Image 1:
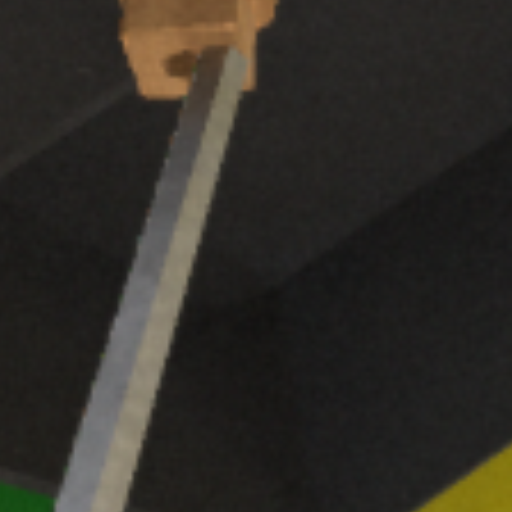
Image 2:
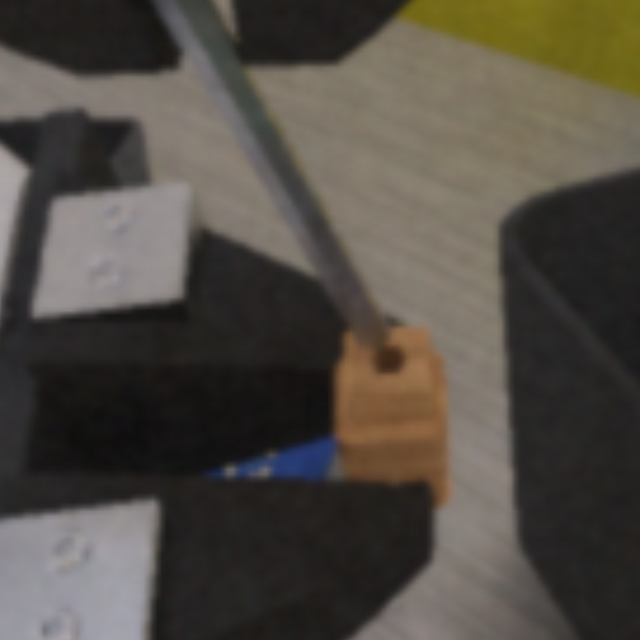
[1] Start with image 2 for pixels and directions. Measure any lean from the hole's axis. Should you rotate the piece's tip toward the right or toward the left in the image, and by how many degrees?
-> Toward the left, 11°
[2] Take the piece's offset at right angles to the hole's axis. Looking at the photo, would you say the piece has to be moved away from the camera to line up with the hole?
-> No
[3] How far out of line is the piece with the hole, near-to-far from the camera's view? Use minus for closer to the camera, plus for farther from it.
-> +3 mm
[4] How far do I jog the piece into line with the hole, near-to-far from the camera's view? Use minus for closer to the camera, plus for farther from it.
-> -3 mm
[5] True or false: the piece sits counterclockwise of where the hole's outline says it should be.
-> False.
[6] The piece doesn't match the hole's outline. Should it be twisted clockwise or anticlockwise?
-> anticlockwise
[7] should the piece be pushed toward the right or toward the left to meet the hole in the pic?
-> toward the right
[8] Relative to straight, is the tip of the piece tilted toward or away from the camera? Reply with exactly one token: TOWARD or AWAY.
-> AWAY
